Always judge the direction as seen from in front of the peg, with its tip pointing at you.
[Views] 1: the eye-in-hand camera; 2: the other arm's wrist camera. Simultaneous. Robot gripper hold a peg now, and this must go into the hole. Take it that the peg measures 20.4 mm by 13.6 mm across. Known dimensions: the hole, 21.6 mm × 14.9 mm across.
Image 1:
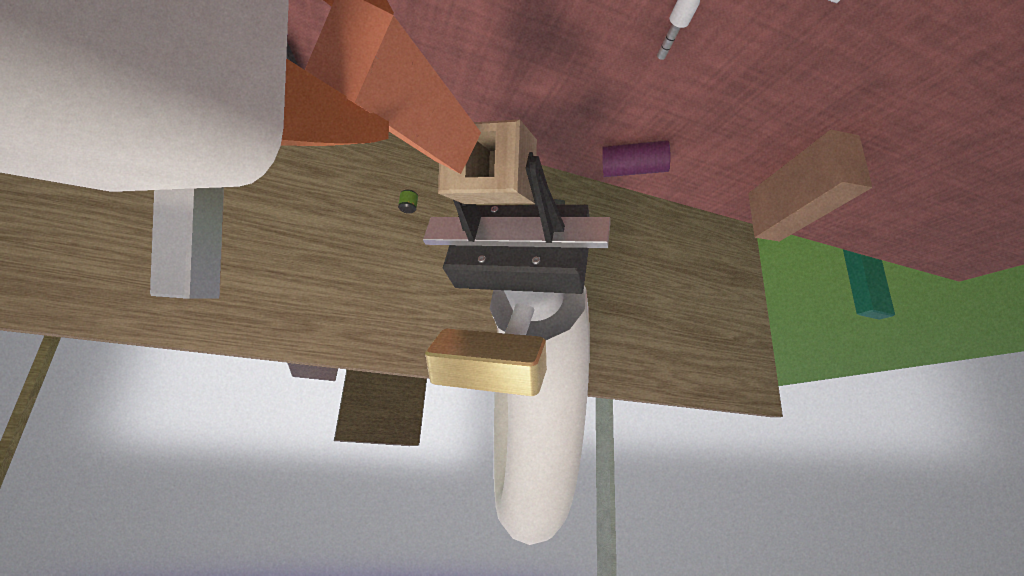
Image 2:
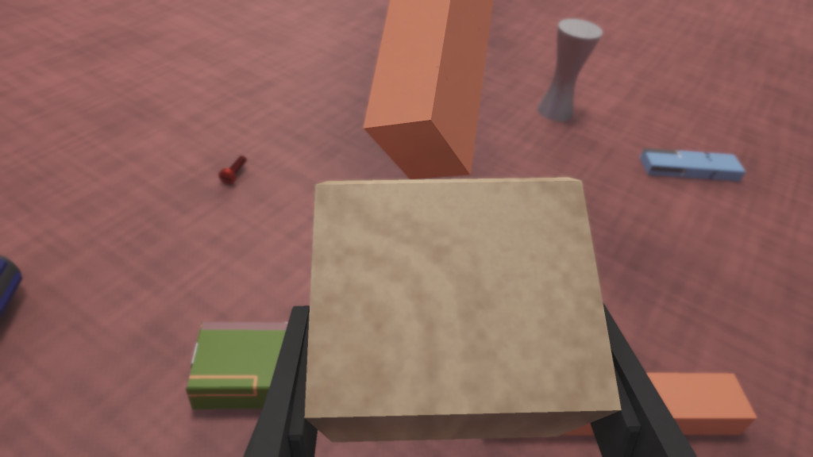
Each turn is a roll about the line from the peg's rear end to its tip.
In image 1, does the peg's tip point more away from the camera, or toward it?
away
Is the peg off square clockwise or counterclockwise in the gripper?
counterclockwise
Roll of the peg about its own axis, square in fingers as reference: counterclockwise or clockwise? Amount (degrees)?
counterclockwise, 25°
